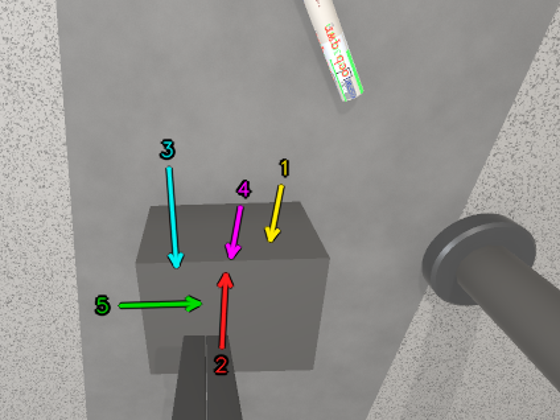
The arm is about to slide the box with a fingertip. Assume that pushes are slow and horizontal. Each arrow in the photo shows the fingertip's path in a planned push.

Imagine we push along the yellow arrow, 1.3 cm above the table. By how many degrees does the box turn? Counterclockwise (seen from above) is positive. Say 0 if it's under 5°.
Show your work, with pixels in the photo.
The push goes from (281, 186) to (270, 239).
In the photo, it goes mostly down.
The center of mass is at (228, 284). Projected to the push's height, it's at (226, 263).
The push's line passes right of the center of mass.
Pushing down, right of the center of mass, turns it clockwise.
Answer: -12
